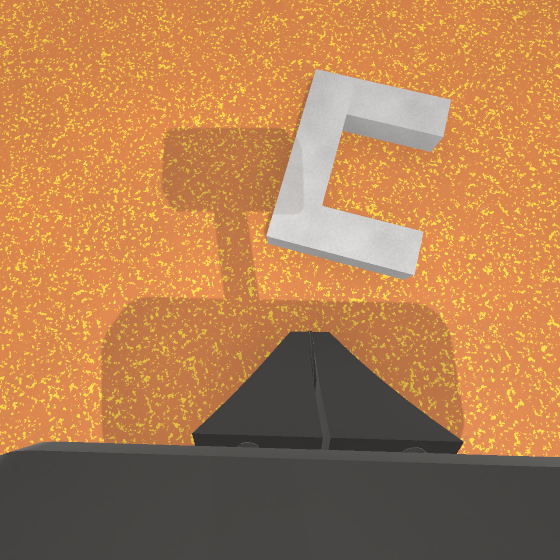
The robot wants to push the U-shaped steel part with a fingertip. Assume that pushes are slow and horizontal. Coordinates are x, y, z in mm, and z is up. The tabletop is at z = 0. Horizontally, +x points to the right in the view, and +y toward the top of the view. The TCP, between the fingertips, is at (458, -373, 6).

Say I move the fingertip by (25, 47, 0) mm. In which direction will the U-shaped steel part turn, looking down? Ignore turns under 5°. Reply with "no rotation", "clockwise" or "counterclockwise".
counterclockwise

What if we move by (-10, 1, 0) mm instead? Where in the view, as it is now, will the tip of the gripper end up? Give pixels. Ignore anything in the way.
(285, 336)

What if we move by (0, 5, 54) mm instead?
(328, 324)

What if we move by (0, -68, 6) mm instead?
(313, 537)

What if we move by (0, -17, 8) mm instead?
(311, 384)
